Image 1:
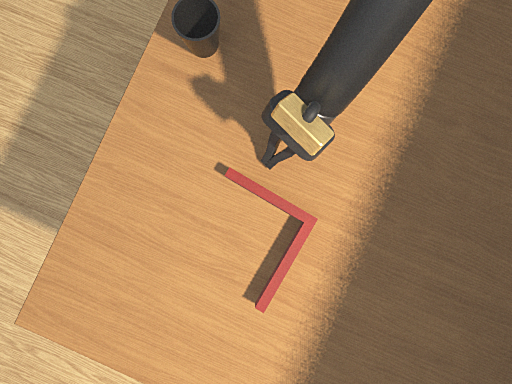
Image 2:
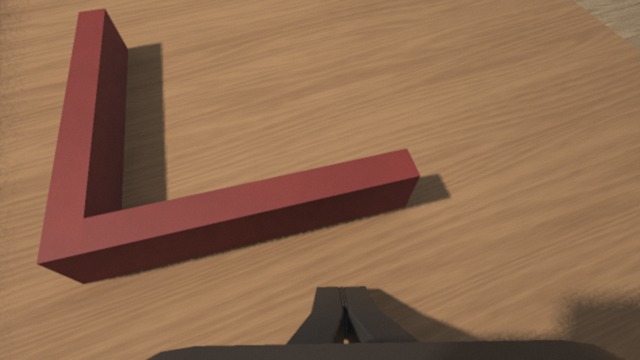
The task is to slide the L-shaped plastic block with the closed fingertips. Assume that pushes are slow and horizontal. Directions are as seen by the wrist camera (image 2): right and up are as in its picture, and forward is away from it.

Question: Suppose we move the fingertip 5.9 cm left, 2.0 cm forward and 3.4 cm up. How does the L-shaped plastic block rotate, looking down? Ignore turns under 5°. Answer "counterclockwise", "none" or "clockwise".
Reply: none

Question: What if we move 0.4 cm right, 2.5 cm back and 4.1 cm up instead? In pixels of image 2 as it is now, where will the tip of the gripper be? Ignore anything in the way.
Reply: (358, 207)

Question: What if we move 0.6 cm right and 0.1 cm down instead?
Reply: (355, 304)

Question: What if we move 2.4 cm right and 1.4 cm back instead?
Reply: (407, 315)
